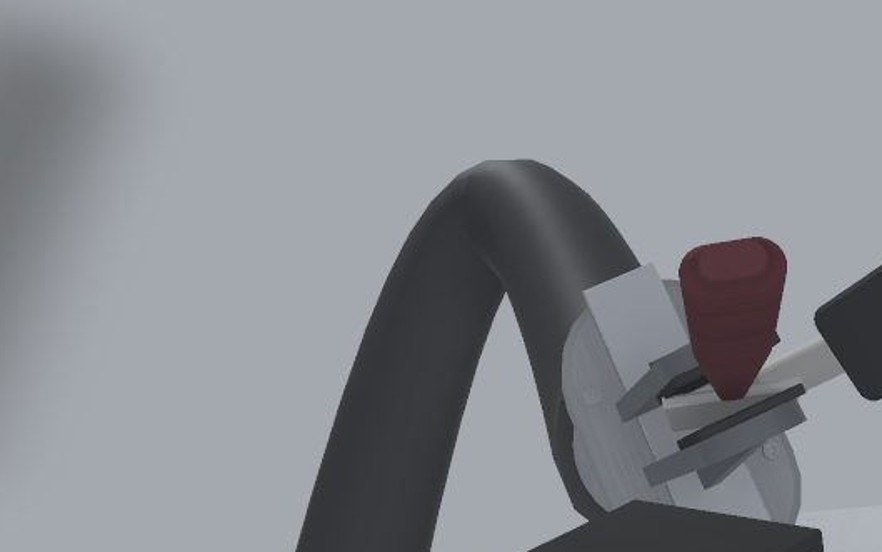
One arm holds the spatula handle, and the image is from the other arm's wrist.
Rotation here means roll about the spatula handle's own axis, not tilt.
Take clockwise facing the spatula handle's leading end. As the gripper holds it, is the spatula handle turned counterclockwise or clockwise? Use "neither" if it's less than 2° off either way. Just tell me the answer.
clockwise

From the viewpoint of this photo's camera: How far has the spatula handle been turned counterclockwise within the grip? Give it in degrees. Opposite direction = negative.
-16

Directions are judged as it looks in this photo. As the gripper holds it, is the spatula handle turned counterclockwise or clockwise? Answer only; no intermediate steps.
clockwise

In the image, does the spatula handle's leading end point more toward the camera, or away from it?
toward

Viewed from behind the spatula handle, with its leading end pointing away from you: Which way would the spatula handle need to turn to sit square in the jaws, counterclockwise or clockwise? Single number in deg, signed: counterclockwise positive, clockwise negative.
-16
